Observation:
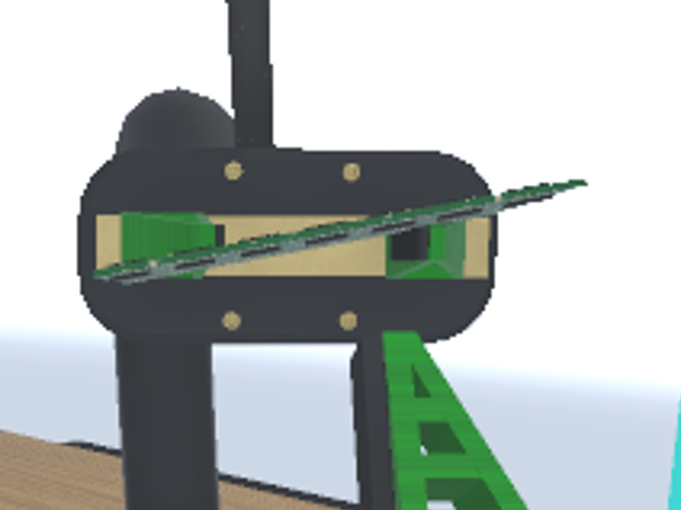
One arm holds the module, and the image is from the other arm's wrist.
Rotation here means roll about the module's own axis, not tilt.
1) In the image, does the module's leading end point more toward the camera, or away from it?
Toward

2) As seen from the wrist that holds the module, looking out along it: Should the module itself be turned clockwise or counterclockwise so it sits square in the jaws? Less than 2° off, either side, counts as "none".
Counterclockwise

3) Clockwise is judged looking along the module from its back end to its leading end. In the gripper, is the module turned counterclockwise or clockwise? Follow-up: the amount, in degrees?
Clockwise, 11°

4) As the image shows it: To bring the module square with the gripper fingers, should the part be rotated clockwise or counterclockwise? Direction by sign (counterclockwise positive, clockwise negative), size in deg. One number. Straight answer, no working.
-11

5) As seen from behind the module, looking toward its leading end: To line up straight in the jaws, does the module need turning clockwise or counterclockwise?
Counterclockwise
